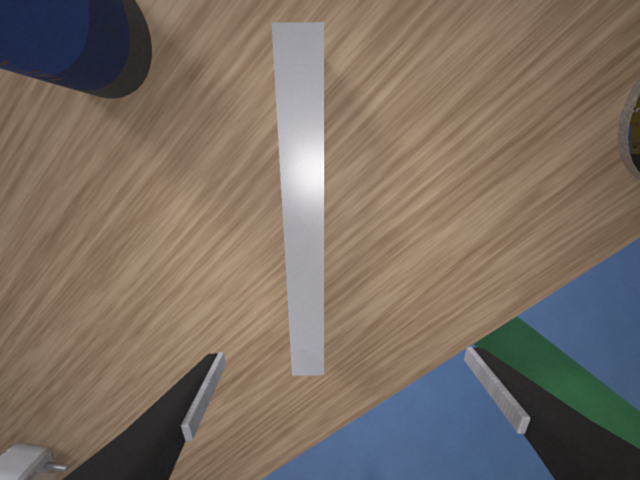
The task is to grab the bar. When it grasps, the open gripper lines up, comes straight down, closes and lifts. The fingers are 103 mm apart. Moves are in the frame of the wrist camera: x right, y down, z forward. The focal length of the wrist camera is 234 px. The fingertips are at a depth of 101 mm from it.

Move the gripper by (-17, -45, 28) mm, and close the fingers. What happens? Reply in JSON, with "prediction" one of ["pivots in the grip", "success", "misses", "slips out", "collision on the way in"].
{"prediction": "success"}

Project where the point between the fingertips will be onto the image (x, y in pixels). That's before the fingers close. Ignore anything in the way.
(309, 249)

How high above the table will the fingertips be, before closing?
23 mm
